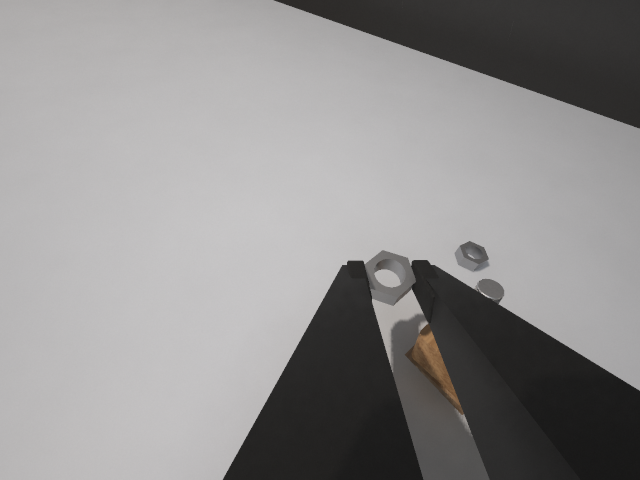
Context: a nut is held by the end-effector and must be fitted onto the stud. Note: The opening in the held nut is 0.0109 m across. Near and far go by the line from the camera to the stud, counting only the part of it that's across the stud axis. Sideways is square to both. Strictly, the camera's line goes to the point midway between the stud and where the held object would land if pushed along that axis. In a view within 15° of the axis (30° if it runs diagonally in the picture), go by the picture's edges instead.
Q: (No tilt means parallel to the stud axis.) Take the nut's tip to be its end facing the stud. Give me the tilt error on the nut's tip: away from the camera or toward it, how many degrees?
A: Away from the camera, 12.6°

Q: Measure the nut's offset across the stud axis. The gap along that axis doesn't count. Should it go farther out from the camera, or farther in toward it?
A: Farther out from the camera, 21.7 mm.

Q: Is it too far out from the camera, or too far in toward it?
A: Too far in toward the camera, 21.7 mm.

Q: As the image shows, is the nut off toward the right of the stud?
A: No

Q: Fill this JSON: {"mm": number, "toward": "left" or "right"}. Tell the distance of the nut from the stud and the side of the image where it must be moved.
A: {"mm": 34.6, "toward": "right"}

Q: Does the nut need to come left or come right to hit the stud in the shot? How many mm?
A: Right, 34.6 mm

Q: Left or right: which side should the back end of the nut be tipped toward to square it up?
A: Left

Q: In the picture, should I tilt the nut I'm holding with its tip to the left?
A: No
